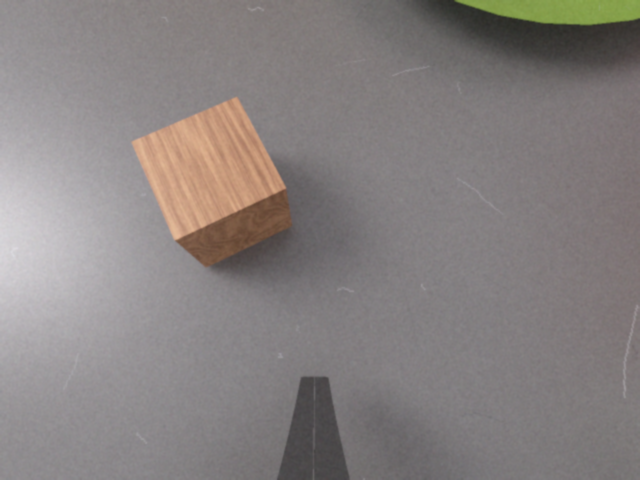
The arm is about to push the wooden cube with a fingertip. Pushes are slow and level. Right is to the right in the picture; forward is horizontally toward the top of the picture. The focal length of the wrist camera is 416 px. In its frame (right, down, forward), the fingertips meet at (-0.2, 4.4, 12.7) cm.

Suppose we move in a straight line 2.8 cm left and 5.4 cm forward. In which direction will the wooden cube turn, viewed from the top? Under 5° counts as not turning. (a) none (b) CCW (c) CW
a

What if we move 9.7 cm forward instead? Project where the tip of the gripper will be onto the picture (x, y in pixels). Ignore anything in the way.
(315, 106)

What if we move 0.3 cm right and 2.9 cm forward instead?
(325, 289)
